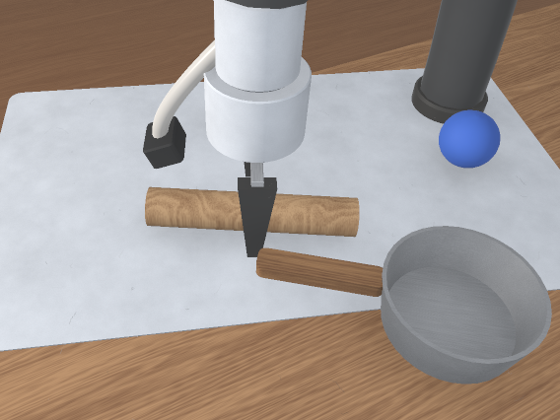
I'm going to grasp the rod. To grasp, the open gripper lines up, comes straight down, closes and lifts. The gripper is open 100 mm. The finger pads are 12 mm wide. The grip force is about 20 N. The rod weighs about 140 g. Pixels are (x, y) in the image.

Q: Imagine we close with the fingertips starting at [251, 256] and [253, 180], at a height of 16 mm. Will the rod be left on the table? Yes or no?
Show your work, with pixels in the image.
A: Way in: clear.
The fingers overlap it by 23 mm from their tips.
Width at the pads: 38 mm
Once gripped, the pads press on it head-on.
Weight: about 140 g
Center of mass: [252, 211], 1 mm horizontally from the middle of where it's gripped
The pads can hold that.
Answer: No
